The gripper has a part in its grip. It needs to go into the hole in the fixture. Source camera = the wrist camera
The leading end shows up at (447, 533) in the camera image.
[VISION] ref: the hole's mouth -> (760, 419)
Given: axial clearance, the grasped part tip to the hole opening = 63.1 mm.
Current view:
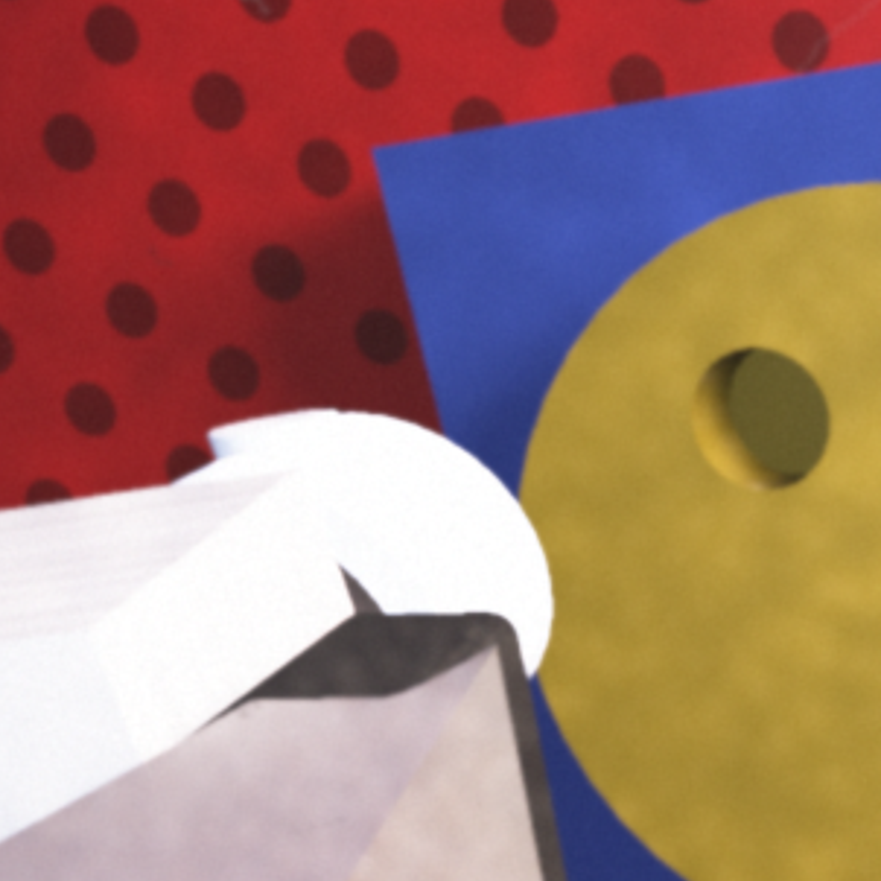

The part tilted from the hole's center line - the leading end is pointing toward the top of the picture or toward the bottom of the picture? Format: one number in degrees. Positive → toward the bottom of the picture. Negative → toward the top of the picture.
-8

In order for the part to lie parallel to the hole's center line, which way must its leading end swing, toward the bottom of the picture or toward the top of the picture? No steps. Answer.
down

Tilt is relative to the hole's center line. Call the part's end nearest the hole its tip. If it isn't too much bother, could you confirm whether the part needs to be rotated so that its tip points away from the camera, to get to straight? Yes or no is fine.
No

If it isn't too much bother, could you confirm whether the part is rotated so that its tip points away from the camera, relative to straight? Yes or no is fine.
Yes
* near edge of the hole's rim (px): (824, 396)
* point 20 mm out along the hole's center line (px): (684, 447)
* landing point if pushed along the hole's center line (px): (761, 418)
